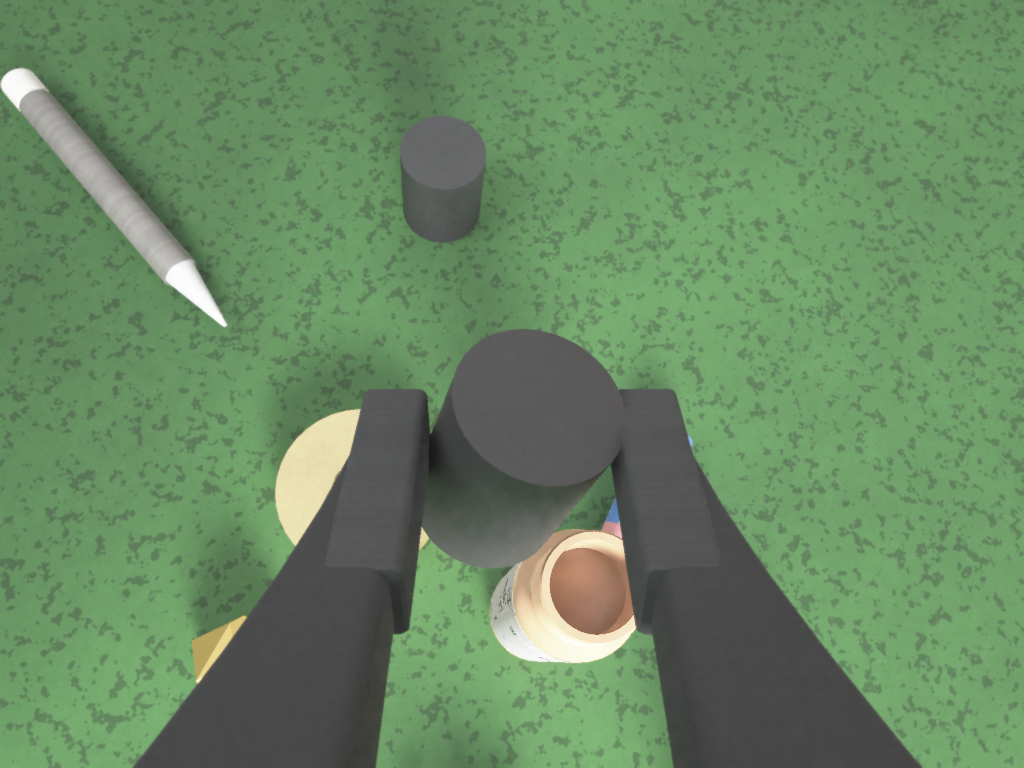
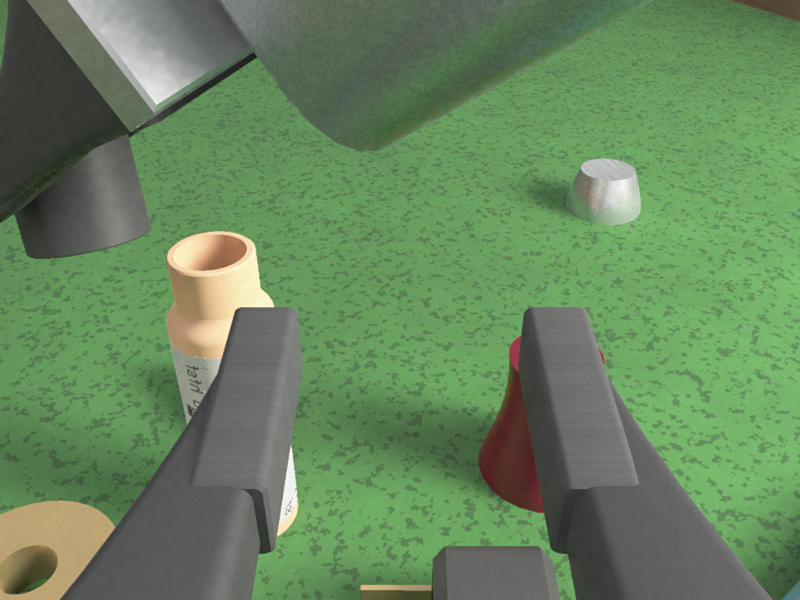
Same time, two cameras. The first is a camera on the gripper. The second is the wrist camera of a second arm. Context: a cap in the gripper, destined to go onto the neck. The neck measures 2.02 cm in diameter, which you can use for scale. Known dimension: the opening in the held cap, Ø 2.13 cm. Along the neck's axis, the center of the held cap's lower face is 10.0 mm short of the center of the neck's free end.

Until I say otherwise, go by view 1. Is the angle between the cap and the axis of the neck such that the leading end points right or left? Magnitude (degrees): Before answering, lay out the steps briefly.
Leading end at (485, 497)
30 mm back along its center line: (537, 408)
If it were straight, that would be at (500, 455)
The difference has a component of 38.5 px right
At about 7.25 px/mm, that's 38.5 / 7.25 = 5.3 mm
Its rear end leans asin(5.3 / 30) = 10° that way, so its leading end points left
=> 10° left

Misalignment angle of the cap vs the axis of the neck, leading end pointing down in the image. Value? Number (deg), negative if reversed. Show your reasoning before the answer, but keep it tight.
Leading end at (485, 497)
30 mm back along its center line: (537, 408)
If it were straight, that would be at (500, 455)
The difference has a component of 50.2 px up in the image
At about 7.03 px/mm, that's 50.2 / 7.03 = 7.1 mm
Its rear end leans asin(7.1 / 30) = 14° that way, so its leading end points down in the image
=> +14

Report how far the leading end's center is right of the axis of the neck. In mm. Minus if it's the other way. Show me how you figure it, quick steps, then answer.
Leading end at (485, 497), neck at (595, 586)
Gap along the axis ≈ 10.0 mm
Pushed straight on, it lands at (481, 507)
Its miss has a component of 112.7 px left
Scale that way ≈ 5.51 px/mm
Offset = 112.7 / 5.51 = 20.5 mm
=> -20.5

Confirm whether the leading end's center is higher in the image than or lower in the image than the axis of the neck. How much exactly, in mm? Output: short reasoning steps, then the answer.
Leading end at (485, 497), neck at (595, 586)
Gap along the axis ≈ 10.0 mm
Pushed straight on, it lands at (481, 507)
Its miss has a component of 77.1 px up in the image
Scale that way ≈ 5.62 px/mm
Offset = 77.1 / 5.62 = 13.7 mm
=> 13.7 mm higher
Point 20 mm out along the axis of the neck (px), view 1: (620, 575)
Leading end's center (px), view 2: (90, 241)
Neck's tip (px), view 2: (210, 251)
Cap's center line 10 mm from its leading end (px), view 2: (77, 194)
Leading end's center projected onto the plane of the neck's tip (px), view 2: (101, 281)
